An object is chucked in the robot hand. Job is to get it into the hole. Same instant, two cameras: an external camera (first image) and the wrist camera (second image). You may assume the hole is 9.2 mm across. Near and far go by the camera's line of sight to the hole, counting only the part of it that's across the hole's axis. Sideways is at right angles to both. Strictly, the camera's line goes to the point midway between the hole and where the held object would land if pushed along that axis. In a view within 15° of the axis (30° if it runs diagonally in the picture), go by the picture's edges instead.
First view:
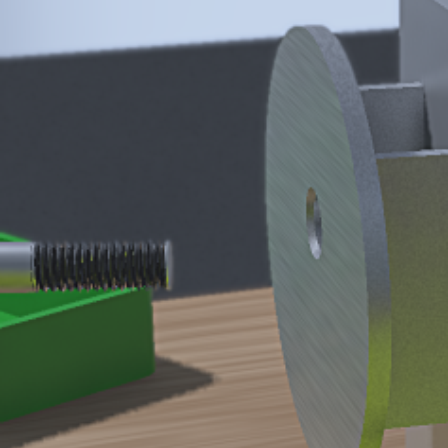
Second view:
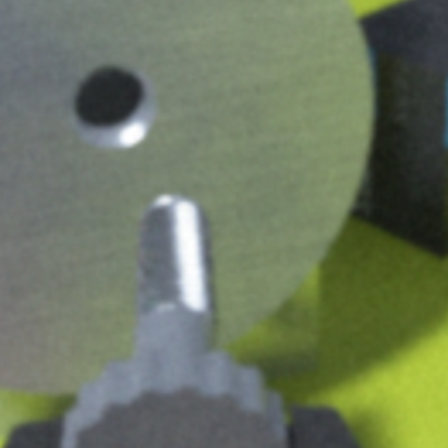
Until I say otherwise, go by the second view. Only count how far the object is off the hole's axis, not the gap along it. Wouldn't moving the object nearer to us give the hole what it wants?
Yes
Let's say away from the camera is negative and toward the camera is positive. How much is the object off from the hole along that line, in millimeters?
-4.8 mm
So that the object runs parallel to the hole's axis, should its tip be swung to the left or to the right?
left
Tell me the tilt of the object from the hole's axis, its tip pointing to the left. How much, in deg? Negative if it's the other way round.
-13.2
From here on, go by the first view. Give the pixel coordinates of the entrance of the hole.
(313, 223)
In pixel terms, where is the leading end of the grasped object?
(170, 265)
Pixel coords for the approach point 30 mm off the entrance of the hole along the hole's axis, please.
(120, 237)
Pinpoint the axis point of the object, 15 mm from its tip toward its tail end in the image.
(70, 266)
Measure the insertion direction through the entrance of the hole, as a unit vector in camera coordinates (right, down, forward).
[0.93, -0.10, 0.34]
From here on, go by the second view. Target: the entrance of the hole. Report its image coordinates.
(113, 106)
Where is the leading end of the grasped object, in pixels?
(174, 226)
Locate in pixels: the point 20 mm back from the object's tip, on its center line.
(175, 336)
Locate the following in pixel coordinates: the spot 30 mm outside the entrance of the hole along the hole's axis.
(173, 225)
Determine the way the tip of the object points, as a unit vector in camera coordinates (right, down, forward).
[-0.05, -0.35, 0.93]
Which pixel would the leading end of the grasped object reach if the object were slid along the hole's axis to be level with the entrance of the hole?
(129, 136)
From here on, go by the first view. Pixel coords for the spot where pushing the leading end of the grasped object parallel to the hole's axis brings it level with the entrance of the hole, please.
(317, 253)
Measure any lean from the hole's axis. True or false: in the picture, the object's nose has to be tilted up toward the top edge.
True
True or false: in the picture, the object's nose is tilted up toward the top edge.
False
